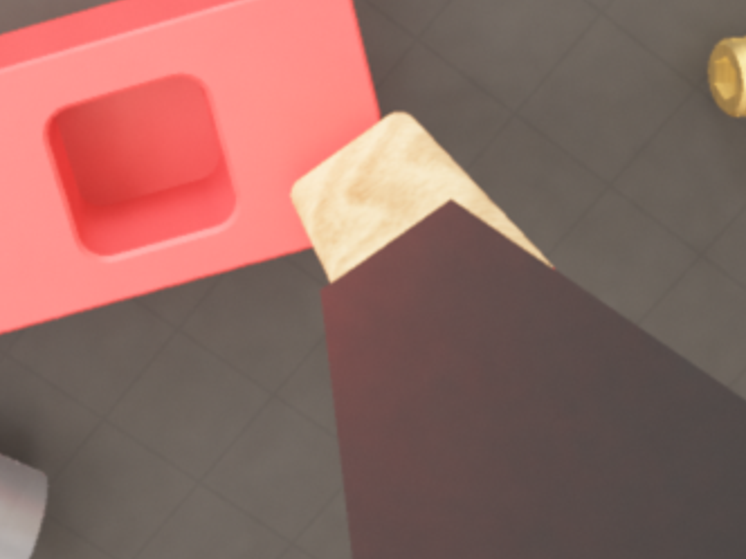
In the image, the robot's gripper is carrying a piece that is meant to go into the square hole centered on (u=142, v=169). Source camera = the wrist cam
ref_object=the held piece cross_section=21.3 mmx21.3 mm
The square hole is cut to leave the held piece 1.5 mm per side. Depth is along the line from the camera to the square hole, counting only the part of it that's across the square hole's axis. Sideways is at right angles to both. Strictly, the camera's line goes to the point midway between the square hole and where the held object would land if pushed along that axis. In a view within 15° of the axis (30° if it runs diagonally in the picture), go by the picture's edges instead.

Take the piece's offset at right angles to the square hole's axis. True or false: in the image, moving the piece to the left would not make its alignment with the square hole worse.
True
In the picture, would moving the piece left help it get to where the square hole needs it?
Yes
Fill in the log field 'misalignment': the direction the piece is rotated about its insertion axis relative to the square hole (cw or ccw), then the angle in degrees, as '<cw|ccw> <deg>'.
ccw 21.5
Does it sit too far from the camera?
Yes.
